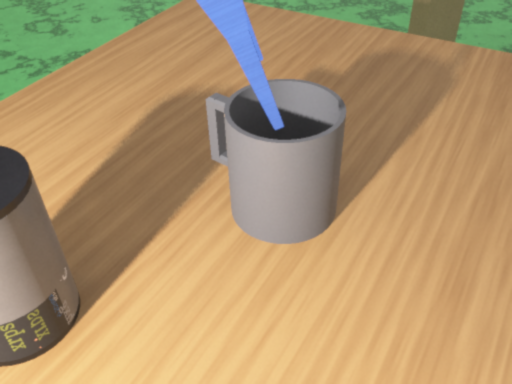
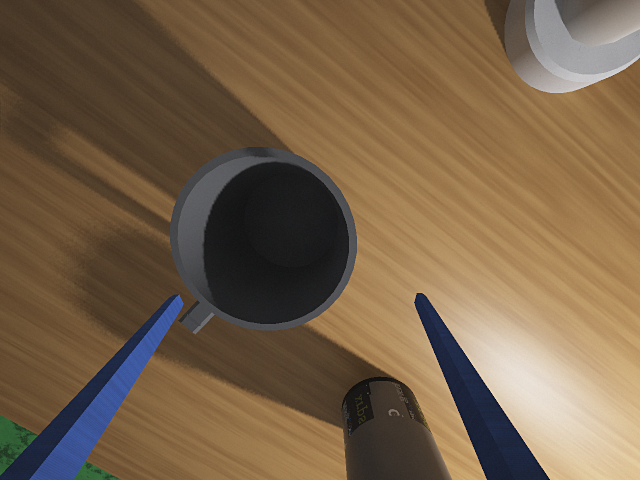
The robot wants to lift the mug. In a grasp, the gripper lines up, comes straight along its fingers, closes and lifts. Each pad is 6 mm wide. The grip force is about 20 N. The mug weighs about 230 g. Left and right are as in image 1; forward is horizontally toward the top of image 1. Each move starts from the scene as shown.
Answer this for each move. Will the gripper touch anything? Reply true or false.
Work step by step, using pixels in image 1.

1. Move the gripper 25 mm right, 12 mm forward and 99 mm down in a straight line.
Path of the gripper's tip: [268, 90] to [302, 196]
Height above the table: 115 mm to 15 mm
After 64 mm, a finger hits the mug at [255, 85].
Answer: true

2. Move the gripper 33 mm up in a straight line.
Path of the gripper's tip: [268, 90] to [268, 40]
Height above the table: 115 mm to 148 mm
Nothing is in the way.
Answer: false

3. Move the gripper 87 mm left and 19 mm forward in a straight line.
Path of the gripper's tip: [268, 90] to [135, 79]
Height above the table: 115 mm to 115 mm
Nothing is in the way.
Answer: false

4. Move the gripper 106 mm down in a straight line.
Path of the gripper's tip: [268, 90] to [269, 214]
Height above the table: 115 mm to 9 mm
After 48 mm, a finger hits the mug at [242, 91].
Answer: true

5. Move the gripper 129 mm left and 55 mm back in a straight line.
Path of the gripper's tip: [268, 90] to [34, 146]
Height above the table: 115 mm to 115 mm
Nothing is in the way.
Answer: false
